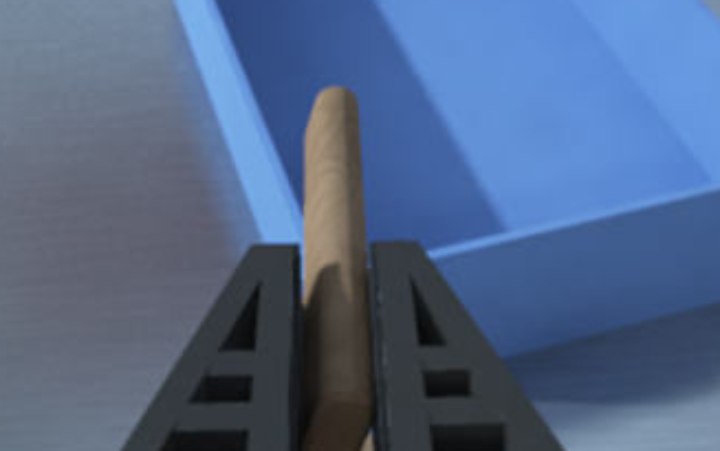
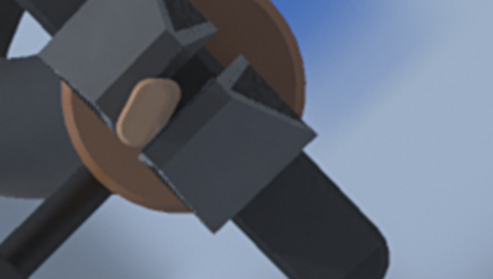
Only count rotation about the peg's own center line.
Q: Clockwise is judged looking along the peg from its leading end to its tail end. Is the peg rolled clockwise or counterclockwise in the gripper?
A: counterclockwise
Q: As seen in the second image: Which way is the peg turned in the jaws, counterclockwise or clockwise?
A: counterclockwise
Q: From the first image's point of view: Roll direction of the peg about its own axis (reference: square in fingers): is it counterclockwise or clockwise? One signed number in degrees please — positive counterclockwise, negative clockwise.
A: -17.1
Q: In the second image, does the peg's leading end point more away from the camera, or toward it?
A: toward
